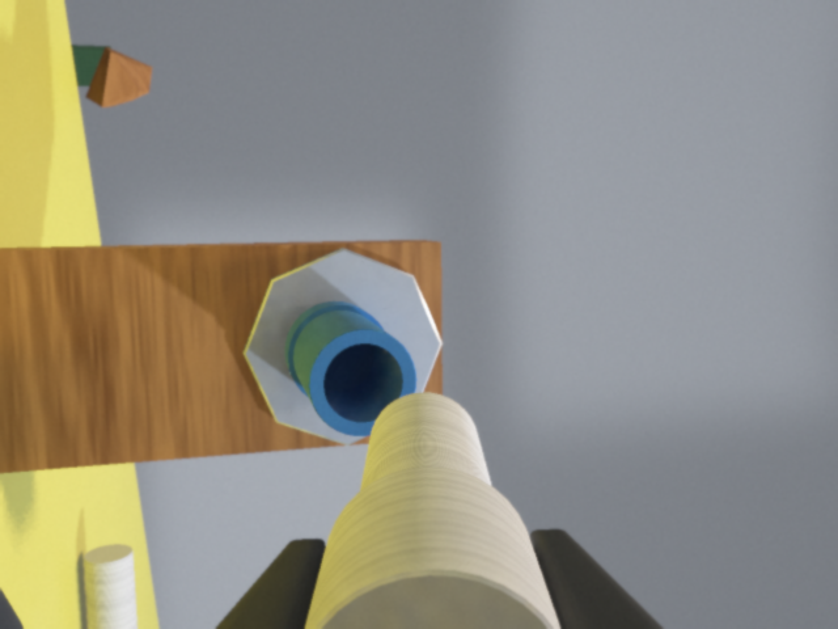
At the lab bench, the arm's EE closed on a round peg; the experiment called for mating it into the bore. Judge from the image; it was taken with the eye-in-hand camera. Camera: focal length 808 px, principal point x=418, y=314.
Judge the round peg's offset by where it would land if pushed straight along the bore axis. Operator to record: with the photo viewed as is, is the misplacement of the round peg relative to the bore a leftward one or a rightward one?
Rightward
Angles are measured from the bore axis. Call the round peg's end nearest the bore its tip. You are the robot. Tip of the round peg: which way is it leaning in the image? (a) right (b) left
a
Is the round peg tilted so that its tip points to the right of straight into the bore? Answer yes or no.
yes
